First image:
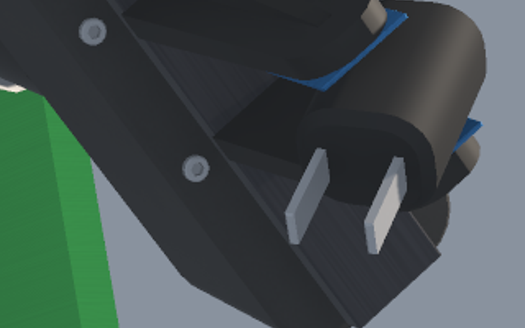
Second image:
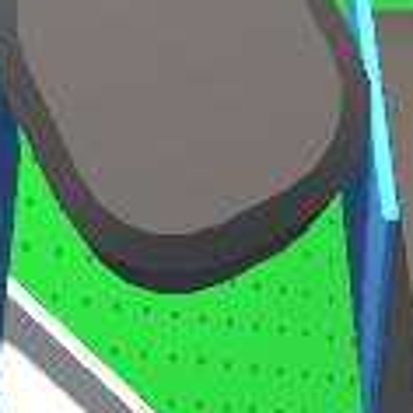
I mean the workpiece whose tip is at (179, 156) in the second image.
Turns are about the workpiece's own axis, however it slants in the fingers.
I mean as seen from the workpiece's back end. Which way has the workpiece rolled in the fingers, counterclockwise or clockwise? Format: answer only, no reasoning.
counterclockwise

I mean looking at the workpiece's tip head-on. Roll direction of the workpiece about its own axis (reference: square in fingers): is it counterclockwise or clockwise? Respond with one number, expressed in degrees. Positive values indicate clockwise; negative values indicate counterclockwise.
+27

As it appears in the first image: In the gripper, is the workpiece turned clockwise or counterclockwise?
clockwise

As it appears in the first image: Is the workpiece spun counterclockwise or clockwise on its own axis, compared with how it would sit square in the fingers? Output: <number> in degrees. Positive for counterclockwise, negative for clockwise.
-27

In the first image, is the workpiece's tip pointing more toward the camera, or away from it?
toward
